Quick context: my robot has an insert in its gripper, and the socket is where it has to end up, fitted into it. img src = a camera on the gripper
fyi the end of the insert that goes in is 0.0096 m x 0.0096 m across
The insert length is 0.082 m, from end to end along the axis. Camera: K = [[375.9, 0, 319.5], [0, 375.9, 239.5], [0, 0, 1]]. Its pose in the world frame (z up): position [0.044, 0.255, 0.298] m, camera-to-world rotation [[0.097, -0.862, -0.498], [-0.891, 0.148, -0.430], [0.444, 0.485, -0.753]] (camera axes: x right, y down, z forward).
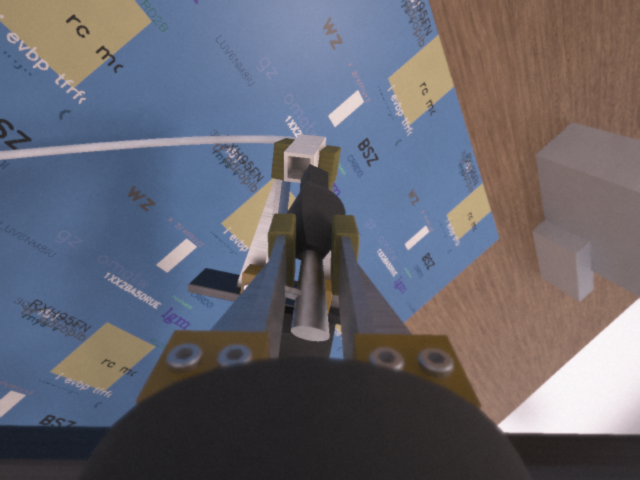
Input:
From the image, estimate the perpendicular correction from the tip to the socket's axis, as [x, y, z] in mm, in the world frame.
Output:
[0.8, 6.7, -4.9]

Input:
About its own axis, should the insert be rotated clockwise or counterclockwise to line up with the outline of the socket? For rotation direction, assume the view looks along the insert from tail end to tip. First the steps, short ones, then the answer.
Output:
Across its tip, its midline runs from [305, 171] to [323, 178]
Matched to the socket, that would run from [304, 174] to [324, 175]
So it's rolled about 26° clockwise
Answer: counterclockwise

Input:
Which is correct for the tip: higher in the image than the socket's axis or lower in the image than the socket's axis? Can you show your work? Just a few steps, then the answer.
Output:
Tip at [314, 175], socket at [298, 168]
Gap along the axis ≈ 3.5 mm
Pushed straight in, it lands at [315, 172]
Its miss has a component of 3.3 px down in the image
Scale that way ≈ 2.04 px/mm
Offset = 3.3 / 2.04 = 1.6 mm
Answer: lower

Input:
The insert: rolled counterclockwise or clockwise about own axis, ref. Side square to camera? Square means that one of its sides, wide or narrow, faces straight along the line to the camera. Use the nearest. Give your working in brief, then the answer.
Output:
Across its tip, its midline runs from [305, 171] to [323, 178]
Square to the camera, that would run from [304, 174] to [324, 175]
So it's rolled about 26° clockwise
Answer: clockwise

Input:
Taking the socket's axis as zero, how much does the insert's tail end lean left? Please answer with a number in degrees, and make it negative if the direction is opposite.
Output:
-9

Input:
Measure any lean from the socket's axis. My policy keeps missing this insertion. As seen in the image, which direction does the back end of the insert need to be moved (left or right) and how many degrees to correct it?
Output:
Left, 9 degrees

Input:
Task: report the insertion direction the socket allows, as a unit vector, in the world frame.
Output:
[0.00, -0.59, -0.81]

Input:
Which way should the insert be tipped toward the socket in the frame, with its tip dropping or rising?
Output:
dropping

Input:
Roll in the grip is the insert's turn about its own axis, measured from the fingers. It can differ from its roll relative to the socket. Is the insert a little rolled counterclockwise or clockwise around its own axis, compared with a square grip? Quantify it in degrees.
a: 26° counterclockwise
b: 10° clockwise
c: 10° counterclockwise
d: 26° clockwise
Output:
d

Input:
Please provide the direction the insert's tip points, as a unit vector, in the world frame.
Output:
[0.27, -0.41, -0.87]
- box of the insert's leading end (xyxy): [301, 163, 327, 185]
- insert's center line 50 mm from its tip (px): [312, 255]
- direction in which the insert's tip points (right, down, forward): [0.00, -0.72, 0.69]
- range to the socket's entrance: 18.1 cm
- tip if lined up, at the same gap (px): [297, 170]
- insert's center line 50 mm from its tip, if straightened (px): [288, 222]
